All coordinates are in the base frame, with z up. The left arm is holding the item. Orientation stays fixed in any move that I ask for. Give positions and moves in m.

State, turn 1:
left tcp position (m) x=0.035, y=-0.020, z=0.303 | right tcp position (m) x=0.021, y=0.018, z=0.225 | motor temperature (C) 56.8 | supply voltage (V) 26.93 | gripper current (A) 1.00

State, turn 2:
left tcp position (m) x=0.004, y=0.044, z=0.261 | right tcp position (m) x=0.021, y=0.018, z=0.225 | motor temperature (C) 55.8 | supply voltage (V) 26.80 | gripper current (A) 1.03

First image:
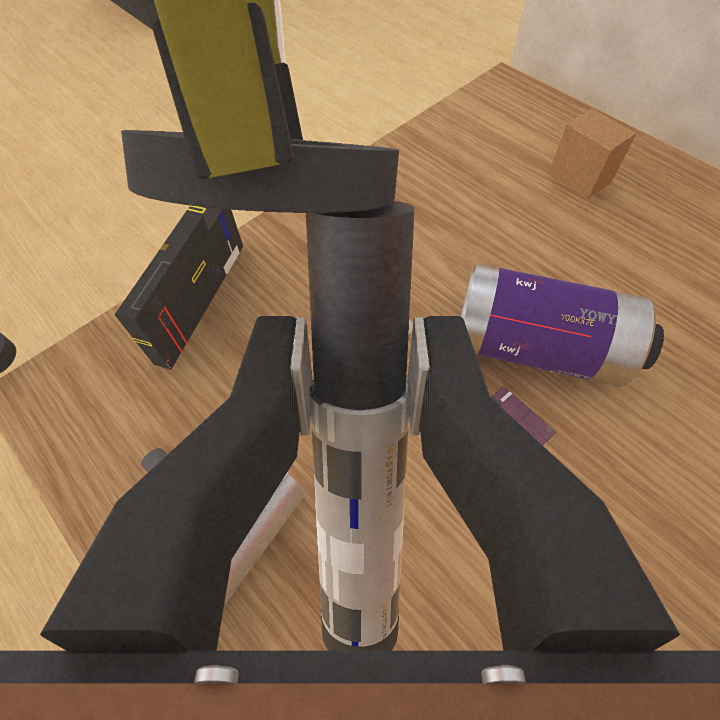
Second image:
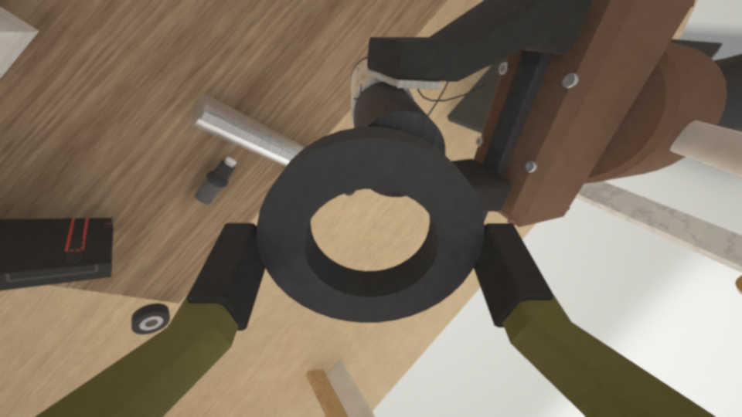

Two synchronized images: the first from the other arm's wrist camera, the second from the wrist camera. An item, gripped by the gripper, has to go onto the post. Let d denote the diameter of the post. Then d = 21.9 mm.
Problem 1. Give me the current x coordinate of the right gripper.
0.021
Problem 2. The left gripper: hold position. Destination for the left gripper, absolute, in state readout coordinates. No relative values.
x=0.004, y=0.044, z=0.261
